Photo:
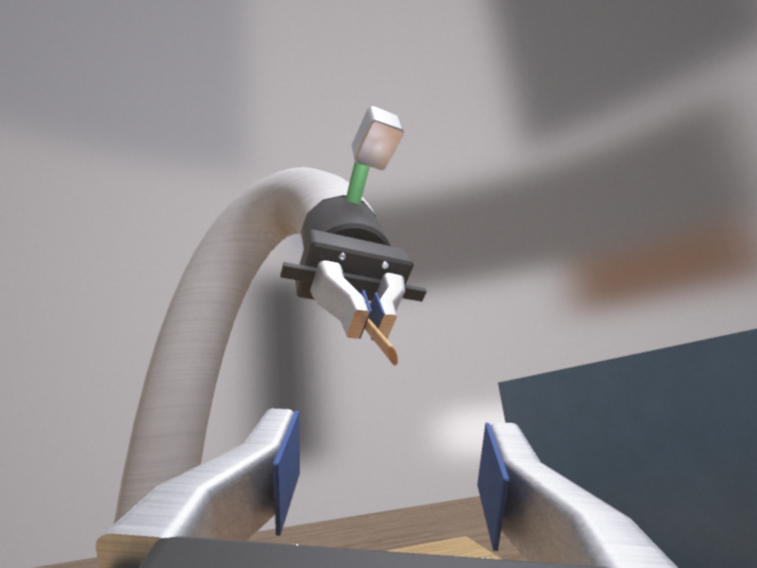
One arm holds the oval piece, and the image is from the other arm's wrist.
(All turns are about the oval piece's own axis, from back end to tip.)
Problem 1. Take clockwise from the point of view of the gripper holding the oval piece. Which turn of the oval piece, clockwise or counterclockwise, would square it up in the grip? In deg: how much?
Counterclockwise, 30.0 degrees
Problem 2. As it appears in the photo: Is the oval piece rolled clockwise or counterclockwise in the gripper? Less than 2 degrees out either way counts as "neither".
Counterclockwise
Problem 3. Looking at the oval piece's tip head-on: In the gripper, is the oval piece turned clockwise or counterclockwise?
Counterclockwise
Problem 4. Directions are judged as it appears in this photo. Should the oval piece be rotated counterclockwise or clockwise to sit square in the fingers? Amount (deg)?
Clockwise, 30.0 degrees
